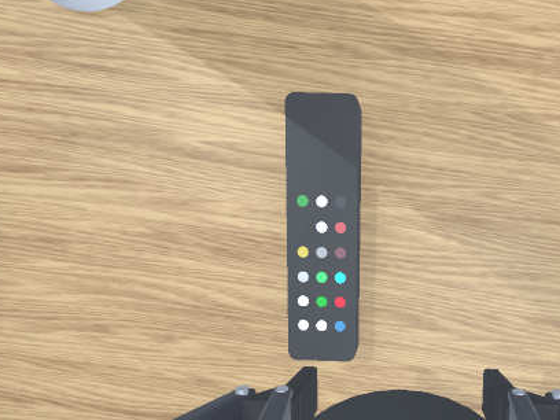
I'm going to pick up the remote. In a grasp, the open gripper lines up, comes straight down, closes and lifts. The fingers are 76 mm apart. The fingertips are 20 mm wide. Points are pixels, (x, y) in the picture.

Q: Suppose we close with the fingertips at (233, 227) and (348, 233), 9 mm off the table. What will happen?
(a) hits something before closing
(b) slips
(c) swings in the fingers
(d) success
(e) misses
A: a
